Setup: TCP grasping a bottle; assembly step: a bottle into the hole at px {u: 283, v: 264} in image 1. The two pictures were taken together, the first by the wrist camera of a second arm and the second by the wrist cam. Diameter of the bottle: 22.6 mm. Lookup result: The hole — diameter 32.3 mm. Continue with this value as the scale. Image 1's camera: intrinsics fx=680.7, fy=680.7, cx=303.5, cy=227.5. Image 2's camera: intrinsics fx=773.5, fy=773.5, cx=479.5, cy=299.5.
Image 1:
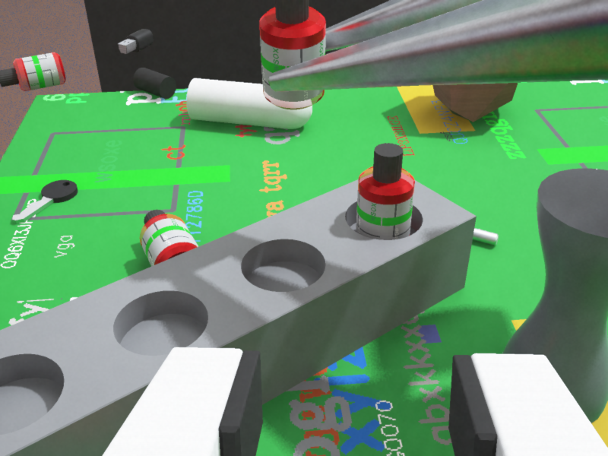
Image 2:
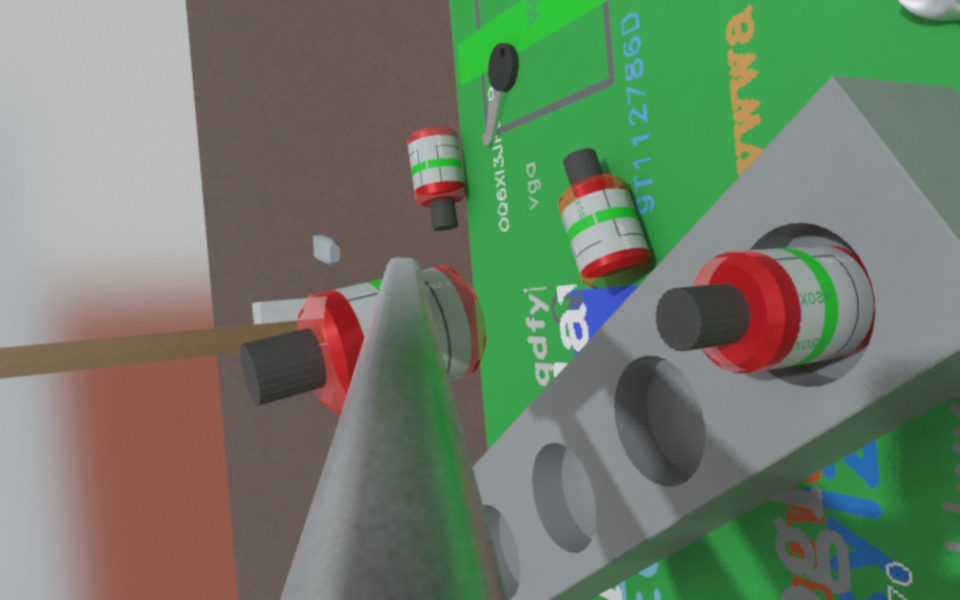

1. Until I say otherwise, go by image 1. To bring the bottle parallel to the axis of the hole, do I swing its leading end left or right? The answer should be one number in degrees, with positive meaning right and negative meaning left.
0
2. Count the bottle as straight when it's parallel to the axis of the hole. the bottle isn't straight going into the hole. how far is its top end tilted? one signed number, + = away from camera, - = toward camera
-8°
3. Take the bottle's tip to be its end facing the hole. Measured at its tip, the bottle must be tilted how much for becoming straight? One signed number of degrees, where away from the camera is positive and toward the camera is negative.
-8°
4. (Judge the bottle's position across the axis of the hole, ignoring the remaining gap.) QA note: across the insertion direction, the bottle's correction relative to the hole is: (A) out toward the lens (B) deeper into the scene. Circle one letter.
A
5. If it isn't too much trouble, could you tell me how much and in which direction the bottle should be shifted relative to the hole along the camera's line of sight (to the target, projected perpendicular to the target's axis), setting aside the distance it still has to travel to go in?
30.4 mm toward the camera
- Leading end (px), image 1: (293, 95)
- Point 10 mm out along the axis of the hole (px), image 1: (282, 243)
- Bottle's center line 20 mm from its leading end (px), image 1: (293, 46)
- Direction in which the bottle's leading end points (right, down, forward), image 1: [0.01, 0.73, 0.69]
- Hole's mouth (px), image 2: (656, 420)
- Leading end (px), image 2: (462, 318)
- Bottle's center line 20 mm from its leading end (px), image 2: (371, 342)
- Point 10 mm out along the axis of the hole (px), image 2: (624, 427)
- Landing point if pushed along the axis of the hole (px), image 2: (667, 297)
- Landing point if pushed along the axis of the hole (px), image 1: (296, 218)
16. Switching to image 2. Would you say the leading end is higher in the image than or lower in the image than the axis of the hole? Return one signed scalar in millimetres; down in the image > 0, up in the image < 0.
-28.7
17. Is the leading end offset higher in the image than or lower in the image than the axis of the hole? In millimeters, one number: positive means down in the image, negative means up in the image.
-28.7
